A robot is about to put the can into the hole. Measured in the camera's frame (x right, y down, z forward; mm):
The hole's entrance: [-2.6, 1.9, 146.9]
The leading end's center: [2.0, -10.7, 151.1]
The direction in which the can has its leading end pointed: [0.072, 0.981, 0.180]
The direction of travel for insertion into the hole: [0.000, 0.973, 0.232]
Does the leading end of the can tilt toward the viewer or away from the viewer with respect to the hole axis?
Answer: Toward
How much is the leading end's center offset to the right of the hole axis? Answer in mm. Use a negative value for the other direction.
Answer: 5
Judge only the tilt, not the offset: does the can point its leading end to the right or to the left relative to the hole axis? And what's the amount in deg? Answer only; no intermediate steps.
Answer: Right, 4 degrees
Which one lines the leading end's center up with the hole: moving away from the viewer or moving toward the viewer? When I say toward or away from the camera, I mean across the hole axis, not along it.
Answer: Toward
